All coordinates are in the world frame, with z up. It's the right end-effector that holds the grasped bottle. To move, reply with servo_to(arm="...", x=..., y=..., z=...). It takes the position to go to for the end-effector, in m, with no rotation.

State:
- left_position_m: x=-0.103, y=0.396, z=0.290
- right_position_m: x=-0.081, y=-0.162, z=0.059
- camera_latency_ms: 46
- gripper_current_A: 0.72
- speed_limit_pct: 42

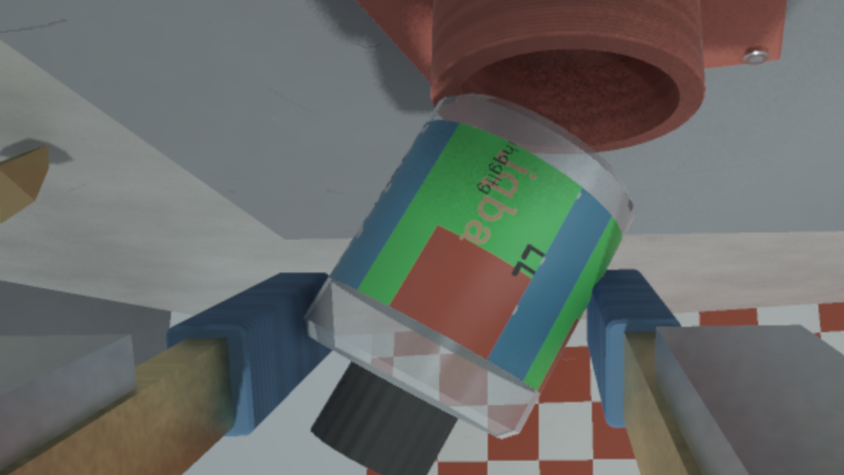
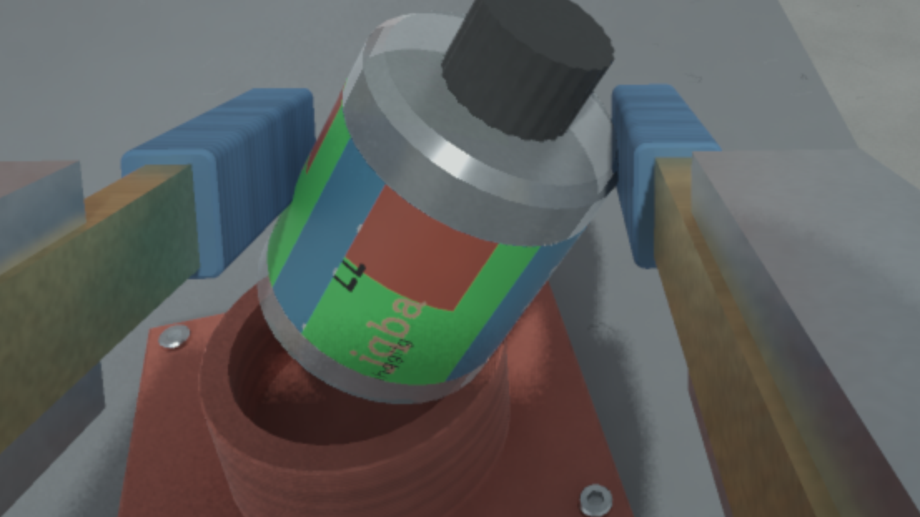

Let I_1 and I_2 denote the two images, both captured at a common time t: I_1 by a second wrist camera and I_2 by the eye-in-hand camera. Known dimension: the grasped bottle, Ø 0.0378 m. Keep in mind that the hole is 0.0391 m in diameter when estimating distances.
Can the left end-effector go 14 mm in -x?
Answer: servo_to(arm="left", x=-0.117, y=0.396, z=0.290)
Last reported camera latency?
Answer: 46 ms
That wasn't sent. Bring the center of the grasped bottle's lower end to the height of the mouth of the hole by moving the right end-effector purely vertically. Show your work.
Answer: Now at x=-0.081, y=-0.162, z=0.059
Move by x=0.000, y=0.000, z=-0.011
x: -0.081 + 0.000 = -0.081
y: -0.162 + 0.000 = -0.162
z: 0.059 - 0.011 = 0.048
So: servo_to(arm="right", x=-0.081, y=-0.162, z=0.048)
